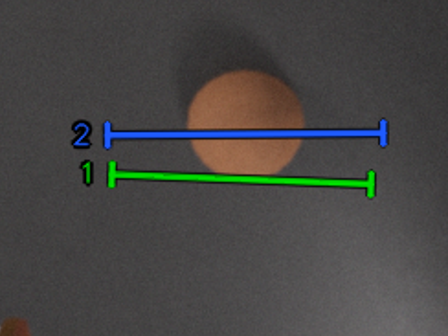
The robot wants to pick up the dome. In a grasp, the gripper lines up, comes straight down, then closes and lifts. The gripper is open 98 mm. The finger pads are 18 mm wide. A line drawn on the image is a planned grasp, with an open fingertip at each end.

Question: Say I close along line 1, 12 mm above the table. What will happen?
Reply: It slips out of the fingers as they lift.
